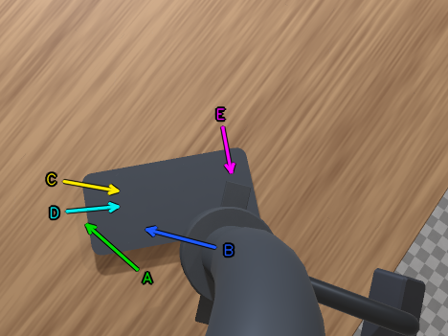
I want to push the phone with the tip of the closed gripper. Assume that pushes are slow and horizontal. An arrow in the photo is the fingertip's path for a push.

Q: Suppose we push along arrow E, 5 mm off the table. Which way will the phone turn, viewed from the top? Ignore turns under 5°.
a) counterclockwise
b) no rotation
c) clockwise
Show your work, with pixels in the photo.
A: The push goes from (222, 127) to (231, 172).
In the photo, it goes mostly down.
The center of mass is at (170, 200).
The push's line passes right of the center of mass.
Pushing down, right of the center of mass, turns it clockwise.
Answer: c
